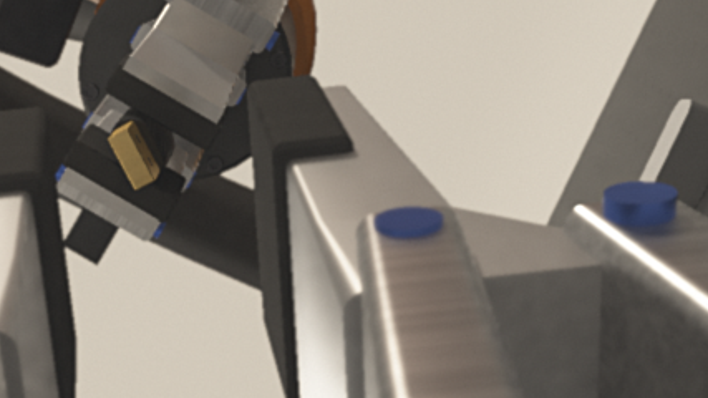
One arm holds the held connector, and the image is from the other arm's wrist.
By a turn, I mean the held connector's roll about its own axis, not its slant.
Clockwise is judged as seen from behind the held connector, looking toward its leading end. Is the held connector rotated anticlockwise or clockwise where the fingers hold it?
anticlockwise
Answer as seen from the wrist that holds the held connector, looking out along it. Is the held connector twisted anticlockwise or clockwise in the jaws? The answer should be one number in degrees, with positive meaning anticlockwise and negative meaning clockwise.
+32
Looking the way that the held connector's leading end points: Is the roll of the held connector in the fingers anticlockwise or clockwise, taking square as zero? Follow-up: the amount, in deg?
32° anticlockwise
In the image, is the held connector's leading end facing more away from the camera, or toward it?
toward
